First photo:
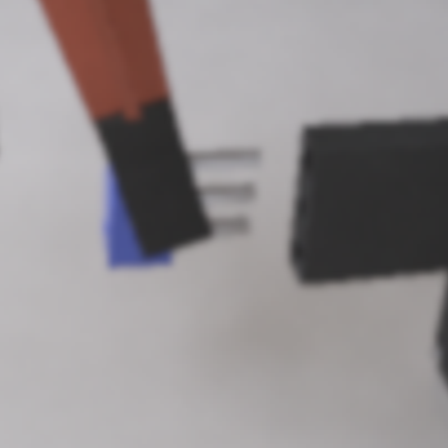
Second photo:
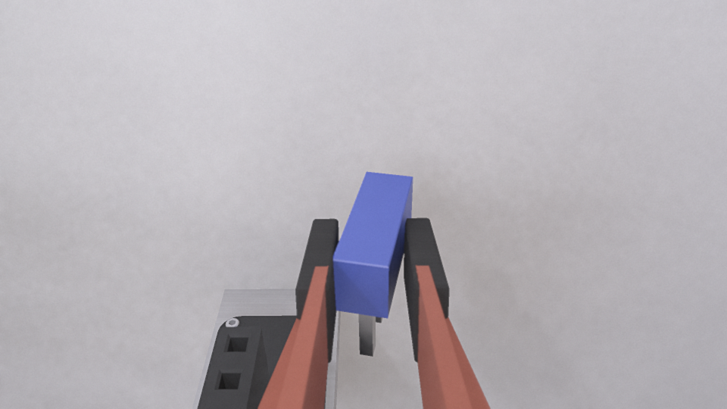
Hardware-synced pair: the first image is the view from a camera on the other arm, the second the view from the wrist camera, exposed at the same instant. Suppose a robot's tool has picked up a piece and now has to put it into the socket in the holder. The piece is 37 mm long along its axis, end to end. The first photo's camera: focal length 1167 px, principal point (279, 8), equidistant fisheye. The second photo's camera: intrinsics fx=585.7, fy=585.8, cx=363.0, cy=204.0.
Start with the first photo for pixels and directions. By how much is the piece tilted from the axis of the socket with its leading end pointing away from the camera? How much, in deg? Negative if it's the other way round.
0
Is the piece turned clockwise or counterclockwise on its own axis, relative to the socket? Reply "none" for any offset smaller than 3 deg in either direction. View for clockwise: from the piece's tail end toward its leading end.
Clockwise
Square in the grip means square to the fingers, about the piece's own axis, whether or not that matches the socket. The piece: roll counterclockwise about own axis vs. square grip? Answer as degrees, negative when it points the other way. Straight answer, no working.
-12
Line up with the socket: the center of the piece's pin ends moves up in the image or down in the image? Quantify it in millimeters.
4 mm down
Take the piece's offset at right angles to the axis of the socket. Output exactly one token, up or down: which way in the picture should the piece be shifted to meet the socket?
down
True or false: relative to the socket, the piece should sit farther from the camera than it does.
False
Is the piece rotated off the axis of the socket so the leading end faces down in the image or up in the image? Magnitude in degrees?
0 deg
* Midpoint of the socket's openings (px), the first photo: (301, 207)
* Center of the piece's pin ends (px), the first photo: (254, 192)
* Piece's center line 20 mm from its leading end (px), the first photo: (175, 197)
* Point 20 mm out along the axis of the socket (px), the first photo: (209, 213)
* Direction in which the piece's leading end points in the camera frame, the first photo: [0.97, -0.02, 0.25]
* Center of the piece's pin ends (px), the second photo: (376, 317)
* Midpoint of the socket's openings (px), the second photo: (229, 379)
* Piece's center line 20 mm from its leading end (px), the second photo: (376, 265)
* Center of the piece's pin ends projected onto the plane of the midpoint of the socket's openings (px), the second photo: (376, 317)
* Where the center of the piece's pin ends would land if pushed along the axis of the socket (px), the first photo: (255, 192)
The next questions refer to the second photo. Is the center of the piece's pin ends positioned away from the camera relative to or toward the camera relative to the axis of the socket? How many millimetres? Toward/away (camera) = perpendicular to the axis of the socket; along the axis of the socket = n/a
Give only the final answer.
14 mm away
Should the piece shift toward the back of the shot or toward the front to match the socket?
Toward the front
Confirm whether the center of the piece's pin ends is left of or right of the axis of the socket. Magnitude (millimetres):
41 mm right
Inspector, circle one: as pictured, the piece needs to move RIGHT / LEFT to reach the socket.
Left
